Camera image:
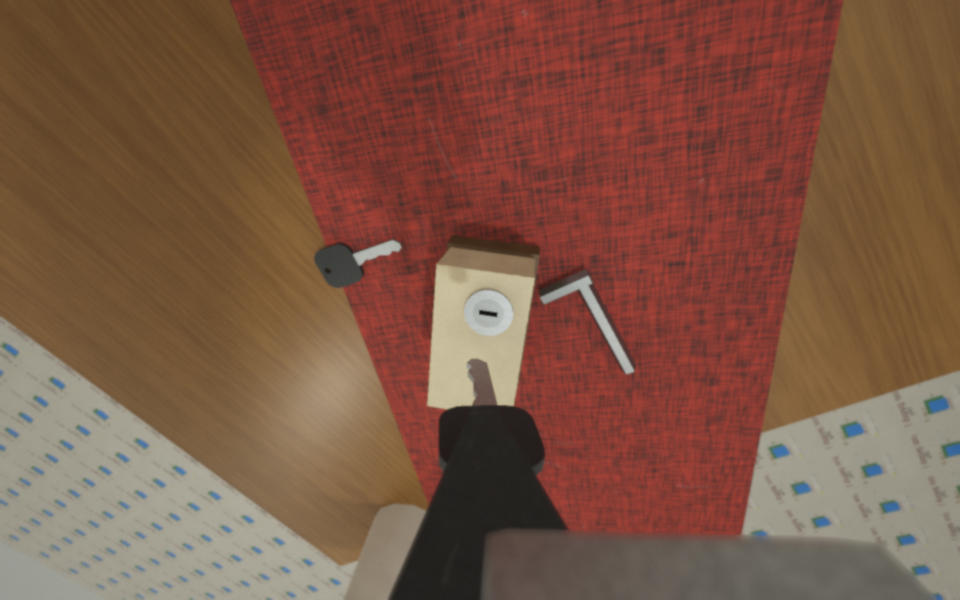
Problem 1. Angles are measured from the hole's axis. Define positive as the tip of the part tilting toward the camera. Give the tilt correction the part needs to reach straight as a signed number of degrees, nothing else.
7
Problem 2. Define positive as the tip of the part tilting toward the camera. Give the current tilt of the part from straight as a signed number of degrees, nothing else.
-7
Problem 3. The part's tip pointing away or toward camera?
away
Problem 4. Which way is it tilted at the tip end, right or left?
left
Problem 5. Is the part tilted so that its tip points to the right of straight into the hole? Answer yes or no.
no
